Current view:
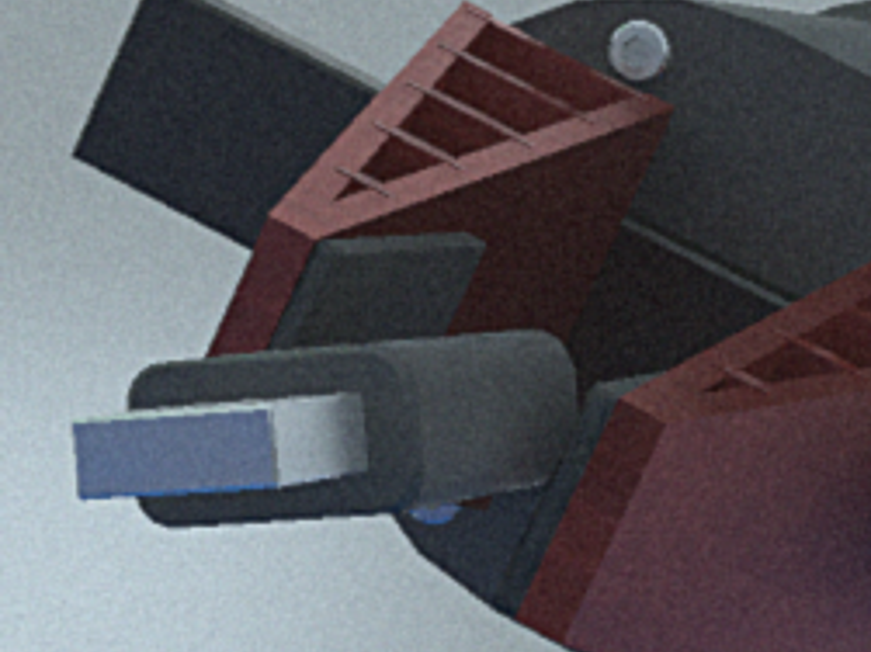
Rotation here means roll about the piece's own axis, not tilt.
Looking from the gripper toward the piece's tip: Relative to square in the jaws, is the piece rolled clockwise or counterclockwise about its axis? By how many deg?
31° clockwise
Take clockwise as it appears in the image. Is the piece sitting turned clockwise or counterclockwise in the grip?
Counterclockwise
